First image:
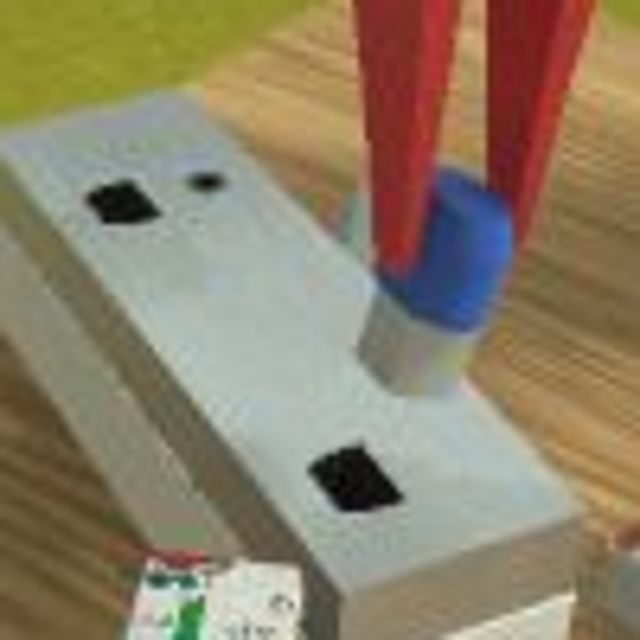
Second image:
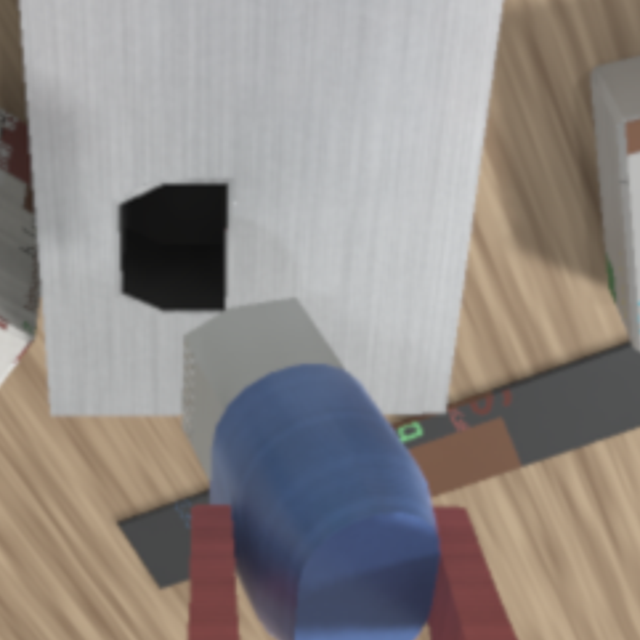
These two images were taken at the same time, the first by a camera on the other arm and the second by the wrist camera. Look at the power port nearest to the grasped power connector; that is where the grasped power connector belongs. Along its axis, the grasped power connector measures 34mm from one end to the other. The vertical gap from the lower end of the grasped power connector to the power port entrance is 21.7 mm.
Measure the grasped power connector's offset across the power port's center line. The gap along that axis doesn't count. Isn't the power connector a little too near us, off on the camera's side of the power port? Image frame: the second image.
No
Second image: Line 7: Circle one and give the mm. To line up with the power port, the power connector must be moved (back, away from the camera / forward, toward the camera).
Forward, toward the camera, 1 mm
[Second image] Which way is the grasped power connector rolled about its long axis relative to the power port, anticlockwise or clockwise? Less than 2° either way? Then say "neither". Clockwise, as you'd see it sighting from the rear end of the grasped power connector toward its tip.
neither
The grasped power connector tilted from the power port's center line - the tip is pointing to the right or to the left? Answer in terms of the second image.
left
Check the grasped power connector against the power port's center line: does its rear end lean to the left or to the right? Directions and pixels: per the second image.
right
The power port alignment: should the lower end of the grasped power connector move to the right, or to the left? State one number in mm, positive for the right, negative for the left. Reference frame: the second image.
-6
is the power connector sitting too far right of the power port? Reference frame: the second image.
yes
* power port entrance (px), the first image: [353, 480]
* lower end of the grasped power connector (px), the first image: [398, 374]
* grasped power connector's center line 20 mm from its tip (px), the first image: [437, 269]
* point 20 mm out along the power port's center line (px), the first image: [360, 388]
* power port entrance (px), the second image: [173, 249]
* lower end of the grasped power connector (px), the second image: [236, 371]
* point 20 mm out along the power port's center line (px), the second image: [173, 352]
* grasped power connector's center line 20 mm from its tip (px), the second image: [307, 493]
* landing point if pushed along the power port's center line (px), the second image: [230, 258]
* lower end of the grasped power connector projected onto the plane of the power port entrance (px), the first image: [389, 474]
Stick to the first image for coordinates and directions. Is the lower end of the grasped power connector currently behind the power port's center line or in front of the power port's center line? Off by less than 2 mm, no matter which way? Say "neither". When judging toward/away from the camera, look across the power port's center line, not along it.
behind
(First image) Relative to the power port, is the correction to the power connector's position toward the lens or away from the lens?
Toward the lens
